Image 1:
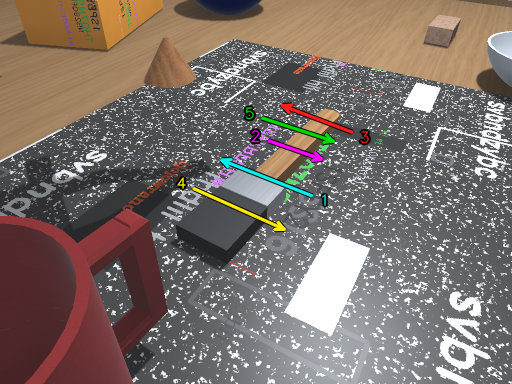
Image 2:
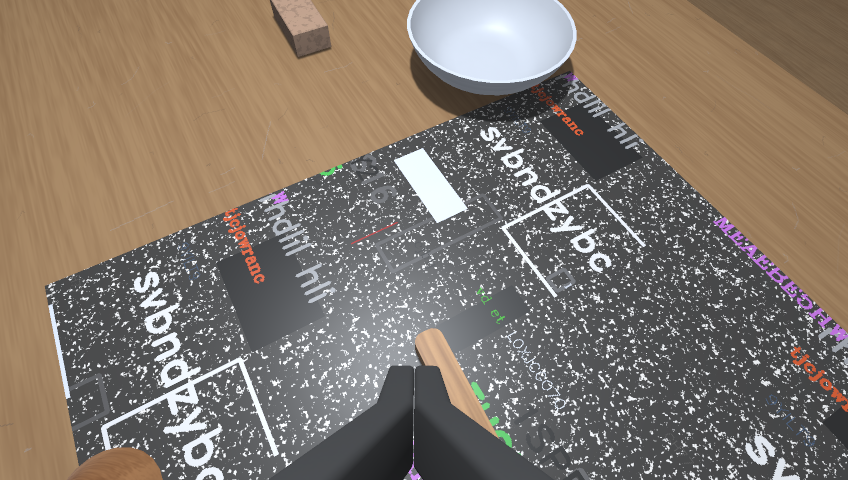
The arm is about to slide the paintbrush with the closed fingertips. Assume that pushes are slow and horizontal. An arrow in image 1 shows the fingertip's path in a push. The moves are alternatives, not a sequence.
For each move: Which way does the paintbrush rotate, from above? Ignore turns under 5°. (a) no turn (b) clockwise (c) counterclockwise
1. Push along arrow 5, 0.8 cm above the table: b
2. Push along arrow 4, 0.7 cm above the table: c
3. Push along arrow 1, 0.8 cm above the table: b
